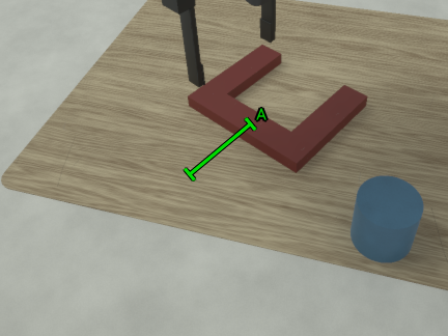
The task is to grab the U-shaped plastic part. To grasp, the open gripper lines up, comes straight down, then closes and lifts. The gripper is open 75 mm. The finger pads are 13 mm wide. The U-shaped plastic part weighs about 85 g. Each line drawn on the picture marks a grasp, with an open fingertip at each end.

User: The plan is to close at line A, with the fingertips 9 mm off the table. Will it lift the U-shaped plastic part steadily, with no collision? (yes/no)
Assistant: no
